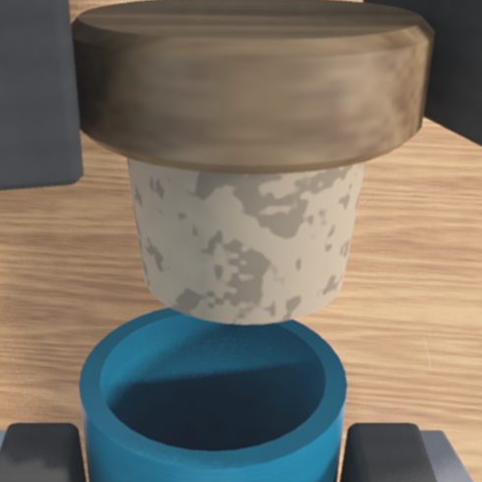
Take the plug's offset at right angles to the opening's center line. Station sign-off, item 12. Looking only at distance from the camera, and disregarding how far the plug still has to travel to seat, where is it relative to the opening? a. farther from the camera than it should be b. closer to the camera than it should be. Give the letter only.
a
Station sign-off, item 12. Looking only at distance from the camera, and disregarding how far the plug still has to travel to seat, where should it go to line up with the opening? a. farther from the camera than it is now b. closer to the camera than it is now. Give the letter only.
b
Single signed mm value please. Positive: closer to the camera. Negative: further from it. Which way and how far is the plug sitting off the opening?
-4
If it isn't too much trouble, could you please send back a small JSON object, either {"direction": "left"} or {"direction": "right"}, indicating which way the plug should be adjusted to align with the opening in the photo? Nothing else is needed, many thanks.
{"direction": "left"}
